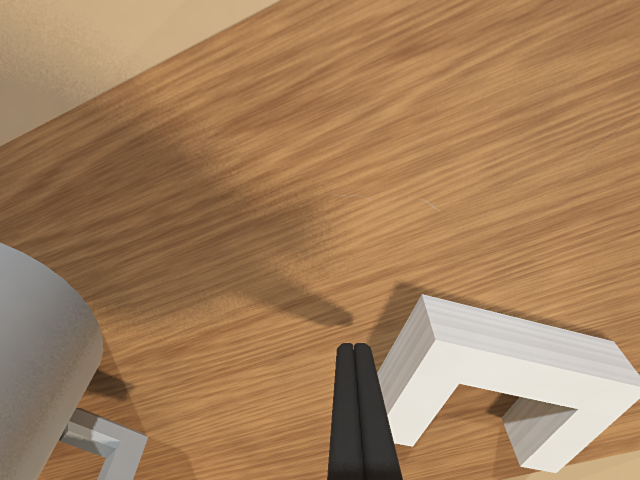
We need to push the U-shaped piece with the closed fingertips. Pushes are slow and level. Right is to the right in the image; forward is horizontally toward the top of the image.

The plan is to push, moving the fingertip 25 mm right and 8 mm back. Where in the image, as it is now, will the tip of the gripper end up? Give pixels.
(423, 364)

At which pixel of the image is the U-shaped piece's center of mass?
(501, 380)

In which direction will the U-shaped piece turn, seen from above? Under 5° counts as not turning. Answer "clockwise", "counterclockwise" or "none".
none

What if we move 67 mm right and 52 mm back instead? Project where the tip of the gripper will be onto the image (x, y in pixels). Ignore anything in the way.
(511, 437)

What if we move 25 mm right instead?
(425, 348)
